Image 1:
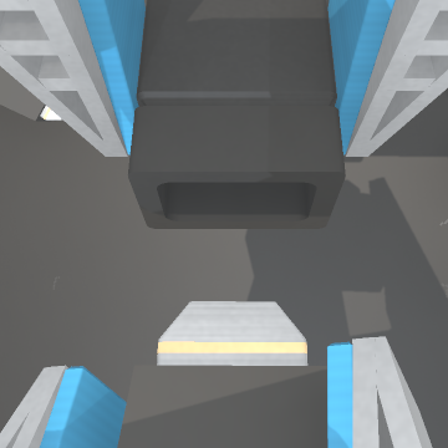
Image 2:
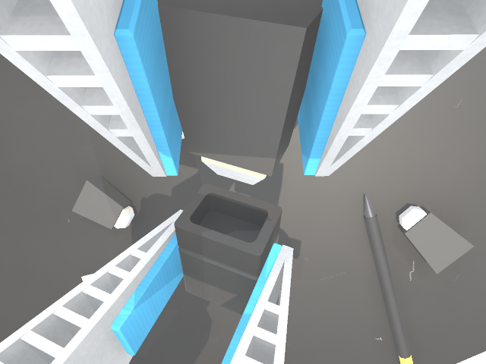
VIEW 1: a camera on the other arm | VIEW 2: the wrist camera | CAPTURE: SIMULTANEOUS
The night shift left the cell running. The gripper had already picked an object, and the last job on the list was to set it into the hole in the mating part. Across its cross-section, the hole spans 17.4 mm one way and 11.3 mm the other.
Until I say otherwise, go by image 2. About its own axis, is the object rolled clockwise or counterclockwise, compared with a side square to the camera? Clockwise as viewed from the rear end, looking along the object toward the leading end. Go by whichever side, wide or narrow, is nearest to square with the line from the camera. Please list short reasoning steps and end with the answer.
Across its leading end, its midline runs from [221, 166] to [258, 177]
Square to the camera, that would run from [219, 171] to [259, 172]
So it's rolled about 23° clockwise
=> clockwise

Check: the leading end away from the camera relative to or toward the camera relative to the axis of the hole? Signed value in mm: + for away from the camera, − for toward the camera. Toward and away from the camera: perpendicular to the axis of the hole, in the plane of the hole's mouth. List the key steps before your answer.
Image 2: leading end at [239, 172], hole at [229, 216]
Image 1: leading end at [232, 307], hole at [236, 203]
Let g be the gap along the axis, d the offset away from image 2's camera, and s the offset to the right in image 2
s ≈ 2.4 mm
In image 2 it looks 10.3 mm out along the axis: 0.67 g + 0.75 d - 0.02 s = 10.3
In image 1 it looks 11.7 mm out along the axis: 0.92 g + 0.36 d + 0.16 s = 11.7
Solving: g = 10.6 mm, d = 4.3 mm
=> 4.3

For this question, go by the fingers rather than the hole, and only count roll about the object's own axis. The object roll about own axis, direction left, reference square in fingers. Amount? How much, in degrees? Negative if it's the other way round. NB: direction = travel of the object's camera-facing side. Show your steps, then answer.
Across its leading end, its midline runs from [221, 166] to [258, 177]
Square in the fingers, that would run from [219, 172] to [259, 172]
So it's rolled about 23° left
=> 23

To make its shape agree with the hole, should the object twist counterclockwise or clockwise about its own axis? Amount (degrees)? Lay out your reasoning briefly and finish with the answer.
Across its leading end, its midline runs from [221, 166] to [258, 177]
Matched to the hole, that would run from [221, 166] to [258, 177]
So it's rolled about 0°
=> 0°
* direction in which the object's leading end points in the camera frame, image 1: [0.00, -0.87, 0.50]
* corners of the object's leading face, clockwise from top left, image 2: [226, 160], [262, 170], [253, 185], [216, 174]
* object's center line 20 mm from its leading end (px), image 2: [240, 96]
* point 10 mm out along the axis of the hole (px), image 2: [229, 186]
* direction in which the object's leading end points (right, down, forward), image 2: [-0.02, 0.75, 0.67]
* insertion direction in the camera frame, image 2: [-0.02, 0.75, 0.66]
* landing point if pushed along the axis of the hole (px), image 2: [239, 203]
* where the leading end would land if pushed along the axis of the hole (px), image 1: [233, 219]
